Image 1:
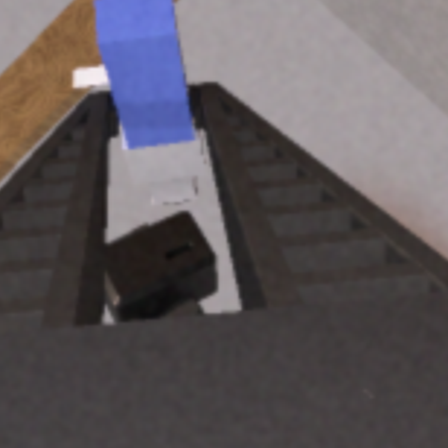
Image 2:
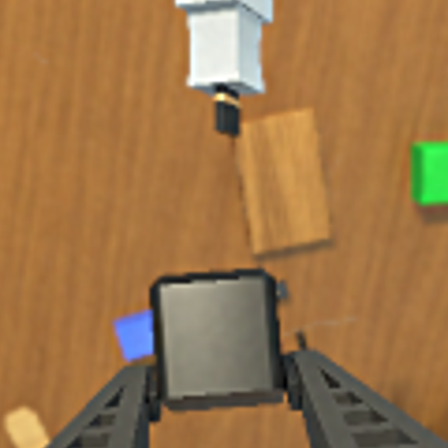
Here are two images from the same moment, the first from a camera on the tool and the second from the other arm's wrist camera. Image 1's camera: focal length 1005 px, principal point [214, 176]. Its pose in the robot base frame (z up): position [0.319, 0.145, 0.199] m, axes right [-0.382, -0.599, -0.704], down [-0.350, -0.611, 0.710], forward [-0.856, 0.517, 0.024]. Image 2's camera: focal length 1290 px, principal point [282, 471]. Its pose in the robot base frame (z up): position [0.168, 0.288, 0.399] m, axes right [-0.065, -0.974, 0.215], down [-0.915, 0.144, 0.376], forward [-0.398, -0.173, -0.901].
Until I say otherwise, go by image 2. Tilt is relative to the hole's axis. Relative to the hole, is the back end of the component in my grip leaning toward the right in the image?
Yes
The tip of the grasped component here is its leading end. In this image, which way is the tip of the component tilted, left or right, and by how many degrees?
Left, 3 degrees
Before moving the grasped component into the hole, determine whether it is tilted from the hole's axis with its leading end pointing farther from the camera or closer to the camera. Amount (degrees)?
6° farther
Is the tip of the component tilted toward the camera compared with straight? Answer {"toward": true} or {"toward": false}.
{"toward": false}
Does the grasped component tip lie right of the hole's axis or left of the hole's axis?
Right
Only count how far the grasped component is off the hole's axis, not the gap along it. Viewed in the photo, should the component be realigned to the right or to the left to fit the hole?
Left
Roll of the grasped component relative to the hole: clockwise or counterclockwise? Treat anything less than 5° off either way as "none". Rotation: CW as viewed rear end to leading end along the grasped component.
Clockwise
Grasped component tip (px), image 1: [176, 200]
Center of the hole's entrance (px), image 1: [178, 250]
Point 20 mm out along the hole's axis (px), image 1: [174, 202]
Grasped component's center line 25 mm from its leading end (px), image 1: [162, 138]
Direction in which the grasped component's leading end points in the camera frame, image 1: [0.08, 0.49, 0.87]
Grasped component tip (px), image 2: [228, 133]
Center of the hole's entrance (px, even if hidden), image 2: [231, 291]
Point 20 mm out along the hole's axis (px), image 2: [220, 152]
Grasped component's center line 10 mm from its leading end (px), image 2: [226, 62]
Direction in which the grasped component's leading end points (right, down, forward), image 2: [0.02, 1.00, 0.07]
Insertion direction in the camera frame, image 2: [0.08, 1.00, -0.02]
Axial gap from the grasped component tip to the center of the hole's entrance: 22.6 mm
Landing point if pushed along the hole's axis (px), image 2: [240, 291]
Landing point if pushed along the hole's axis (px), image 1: [181, 254]
